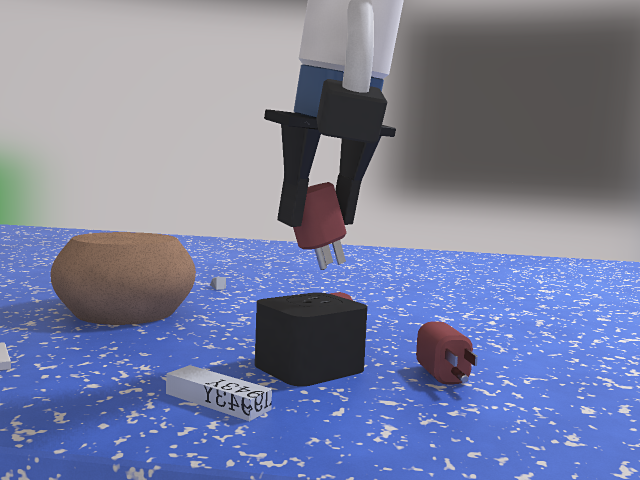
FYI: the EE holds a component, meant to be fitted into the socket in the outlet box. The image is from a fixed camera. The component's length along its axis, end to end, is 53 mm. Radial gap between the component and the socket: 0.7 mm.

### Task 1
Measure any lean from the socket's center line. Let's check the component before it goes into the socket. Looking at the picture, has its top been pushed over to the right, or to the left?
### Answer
Left
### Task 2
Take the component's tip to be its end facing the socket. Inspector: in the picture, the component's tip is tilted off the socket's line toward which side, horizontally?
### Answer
Right
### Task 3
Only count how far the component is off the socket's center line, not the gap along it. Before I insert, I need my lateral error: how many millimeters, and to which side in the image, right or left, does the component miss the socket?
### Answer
9.3 mm, right
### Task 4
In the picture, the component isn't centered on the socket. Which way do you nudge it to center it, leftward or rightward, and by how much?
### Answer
Leftward, 9.3 mm
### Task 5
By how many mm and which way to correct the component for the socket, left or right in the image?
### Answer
9.3 mm left
